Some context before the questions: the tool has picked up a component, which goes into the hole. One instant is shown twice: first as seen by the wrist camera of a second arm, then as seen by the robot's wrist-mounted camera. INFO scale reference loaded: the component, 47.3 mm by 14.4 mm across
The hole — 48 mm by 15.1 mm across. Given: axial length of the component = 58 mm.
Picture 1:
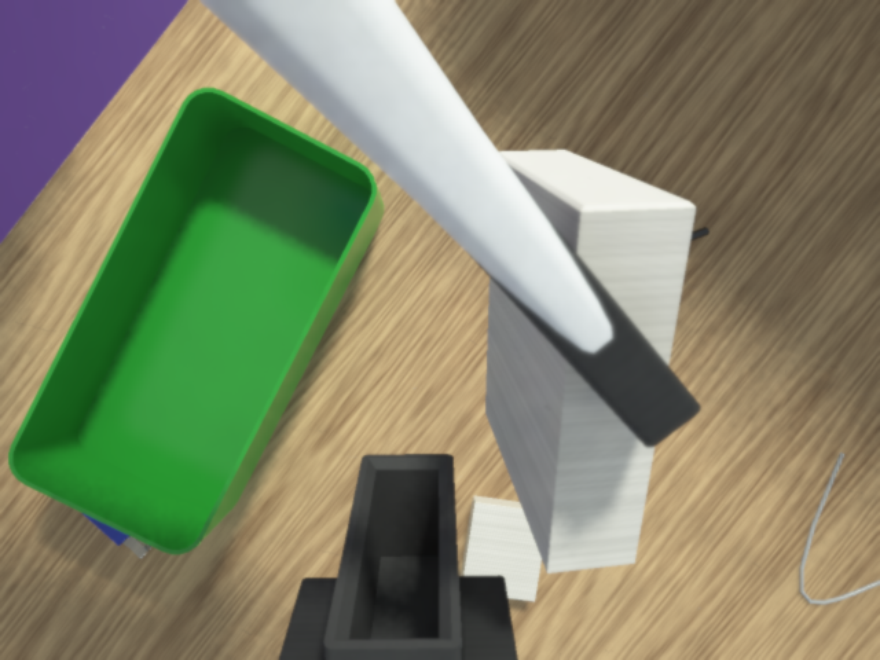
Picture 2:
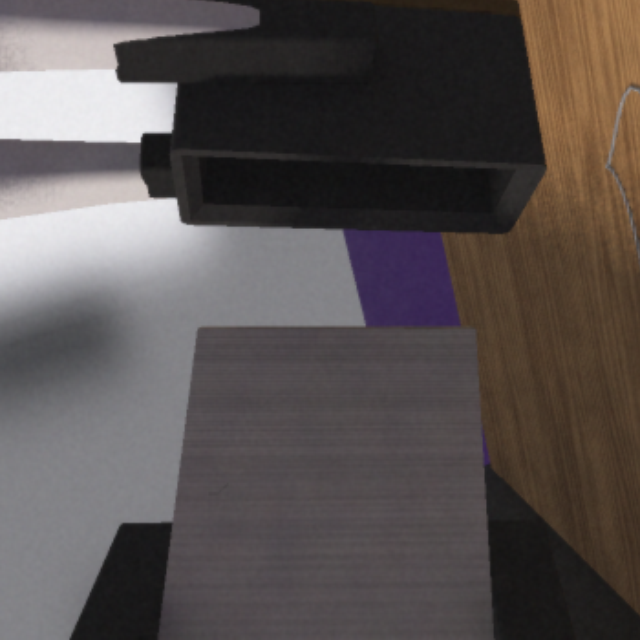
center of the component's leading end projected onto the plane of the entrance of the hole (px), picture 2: [338, 273]
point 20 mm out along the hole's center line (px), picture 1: [398, 446]
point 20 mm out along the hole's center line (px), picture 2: [361, 316]
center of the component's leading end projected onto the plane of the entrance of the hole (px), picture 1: [542, 531]
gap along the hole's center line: 13 mm
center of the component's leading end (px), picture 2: [339, 340]
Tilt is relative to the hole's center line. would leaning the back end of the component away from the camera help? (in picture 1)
yes
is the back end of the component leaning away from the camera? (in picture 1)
no
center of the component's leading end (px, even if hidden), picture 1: [546, 477]
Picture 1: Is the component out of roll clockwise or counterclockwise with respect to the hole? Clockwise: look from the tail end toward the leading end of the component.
counterclockwise
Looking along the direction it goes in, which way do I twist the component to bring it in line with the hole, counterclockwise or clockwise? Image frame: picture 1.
Twist it 7.6° clockwise.
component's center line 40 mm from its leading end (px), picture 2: [331, 589]
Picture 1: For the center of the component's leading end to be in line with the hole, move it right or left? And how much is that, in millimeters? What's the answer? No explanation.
left, 28 mm
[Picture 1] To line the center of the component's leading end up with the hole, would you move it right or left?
left
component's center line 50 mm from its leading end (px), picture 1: [567, 223]
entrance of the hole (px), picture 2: [358, 196]
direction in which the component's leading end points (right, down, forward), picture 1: [0.00, 0.91, 0.41]
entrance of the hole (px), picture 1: [401, 530]
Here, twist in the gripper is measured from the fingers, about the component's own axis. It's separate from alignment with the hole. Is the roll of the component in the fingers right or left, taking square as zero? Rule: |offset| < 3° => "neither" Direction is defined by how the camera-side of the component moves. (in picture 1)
neither
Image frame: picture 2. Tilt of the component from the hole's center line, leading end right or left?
right
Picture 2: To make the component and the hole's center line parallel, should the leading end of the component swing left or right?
left
